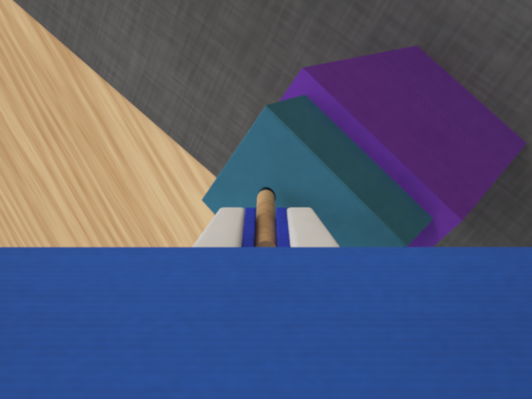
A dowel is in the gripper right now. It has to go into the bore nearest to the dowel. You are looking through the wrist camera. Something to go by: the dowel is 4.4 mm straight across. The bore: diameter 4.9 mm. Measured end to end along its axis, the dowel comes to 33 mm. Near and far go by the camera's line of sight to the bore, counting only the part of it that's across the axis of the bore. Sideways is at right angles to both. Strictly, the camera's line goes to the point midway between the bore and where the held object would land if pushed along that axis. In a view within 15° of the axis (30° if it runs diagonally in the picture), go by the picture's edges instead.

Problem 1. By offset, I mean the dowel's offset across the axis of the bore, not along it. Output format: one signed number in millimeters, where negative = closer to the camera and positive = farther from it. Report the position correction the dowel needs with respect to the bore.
3.5

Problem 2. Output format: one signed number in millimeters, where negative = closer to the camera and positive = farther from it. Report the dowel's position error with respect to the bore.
-3.5

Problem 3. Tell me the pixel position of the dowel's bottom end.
[265, 198]

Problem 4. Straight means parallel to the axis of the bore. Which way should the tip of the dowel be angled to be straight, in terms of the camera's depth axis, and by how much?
Toward the camera, 29°

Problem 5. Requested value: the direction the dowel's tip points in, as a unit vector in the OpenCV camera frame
[0.00, -0.31, 0.95]

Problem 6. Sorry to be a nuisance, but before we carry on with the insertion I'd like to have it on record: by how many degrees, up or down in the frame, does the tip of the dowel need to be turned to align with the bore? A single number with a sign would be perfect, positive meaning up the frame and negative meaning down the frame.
-16°

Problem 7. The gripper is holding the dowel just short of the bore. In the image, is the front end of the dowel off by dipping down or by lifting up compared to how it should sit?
up

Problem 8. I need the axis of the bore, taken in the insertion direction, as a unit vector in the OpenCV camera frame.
[0.54, -0.28, 0.80]

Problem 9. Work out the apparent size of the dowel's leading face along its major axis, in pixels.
18

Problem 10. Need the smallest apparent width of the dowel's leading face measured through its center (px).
17

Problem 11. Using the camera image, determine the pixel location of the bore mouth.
[267, 196]

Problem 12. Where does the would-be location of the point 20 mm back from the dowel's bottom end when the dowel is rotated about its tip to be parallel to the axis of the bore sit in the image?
[217, 223]

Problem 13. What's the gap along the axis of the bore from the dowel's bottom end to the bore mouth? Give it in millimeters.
5.4 mm

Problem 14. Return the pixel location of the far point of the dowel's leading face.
[258, 203]

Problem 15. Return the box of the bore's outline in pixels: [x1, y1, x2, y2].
[259, 187, 275, 205]

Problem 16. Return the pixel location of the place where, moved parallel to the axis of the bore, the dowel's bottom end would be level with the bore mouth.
[277, 192]

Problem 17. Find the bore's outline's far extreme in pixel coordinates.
[260, 200]
